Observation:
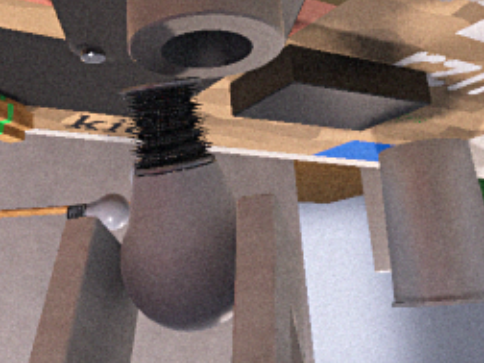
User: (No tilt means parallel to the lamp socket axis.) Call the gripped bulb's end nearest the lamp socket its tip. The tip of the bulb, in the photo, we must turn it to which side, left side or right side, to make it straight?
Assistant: right
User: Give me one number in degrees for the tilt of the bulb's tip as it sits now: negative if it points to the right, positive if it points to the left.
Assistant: +8°
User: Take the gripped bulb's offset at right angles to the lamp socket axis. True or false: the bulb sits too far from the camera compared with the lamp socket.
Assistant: True
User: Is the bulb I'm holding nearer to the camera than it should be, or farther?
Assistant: It's farther than it should be.
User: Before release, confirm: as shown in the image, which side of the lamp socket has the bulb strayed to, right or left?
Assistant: Left
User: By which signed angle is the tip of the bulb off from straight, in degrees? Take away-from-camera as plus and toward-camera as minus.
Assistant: -19°
